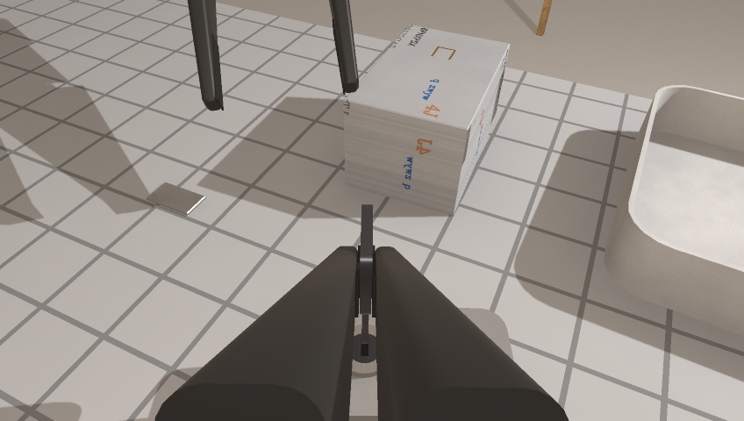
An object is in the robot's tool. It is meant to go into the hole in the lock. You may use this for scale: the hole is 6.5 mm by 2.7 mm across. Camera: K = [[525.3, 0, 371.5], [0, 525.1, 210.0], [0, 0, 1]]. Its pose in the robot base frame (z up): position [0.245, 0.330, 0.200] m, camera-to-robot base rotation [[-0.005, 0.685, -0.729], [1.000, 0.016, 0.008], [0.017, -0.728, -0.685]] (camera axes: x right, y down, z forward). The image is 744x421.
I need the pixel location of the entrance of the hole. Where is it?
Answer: (364, 347)
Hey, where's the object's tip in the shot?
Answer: (364, 341)
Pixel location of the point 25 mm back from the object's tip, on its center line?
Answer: (365, 296)
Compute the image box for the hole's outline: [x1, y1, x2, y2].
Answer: [360, 339, 368, 356]
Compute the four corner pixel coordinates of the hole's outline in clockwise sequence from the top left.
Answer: (360, 339), (368, 339), (368, 356), (360, 356)
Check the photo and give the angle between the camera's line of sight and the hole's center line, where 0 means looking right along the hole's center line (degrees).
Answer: 32
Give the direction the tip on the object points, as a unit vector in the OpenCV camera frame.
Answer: [-0.02, 0.73, 0.68]
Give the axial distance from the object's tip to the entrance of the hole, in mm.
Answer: 4
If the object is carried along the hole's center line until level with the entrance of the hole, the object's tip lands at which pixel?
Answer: (364, 348)
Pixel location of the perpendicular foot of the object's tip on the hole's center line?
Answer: (364, 341)
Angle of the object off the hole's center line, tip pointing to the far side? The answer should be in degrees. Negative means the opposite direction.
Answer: 0
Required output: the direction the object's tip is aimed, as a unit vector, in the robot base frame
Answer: [0.00, 0.00, -1.00]
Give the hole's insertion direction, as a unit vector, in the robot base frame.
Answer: [0.00, 0.00, -1.00]
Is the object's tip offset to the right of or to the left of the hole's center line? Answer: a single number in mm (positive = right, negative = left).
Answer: 0
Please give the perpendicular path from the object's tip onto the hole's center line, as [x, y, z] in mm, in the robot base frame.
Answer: [-0.1, 0.0, 0.0]
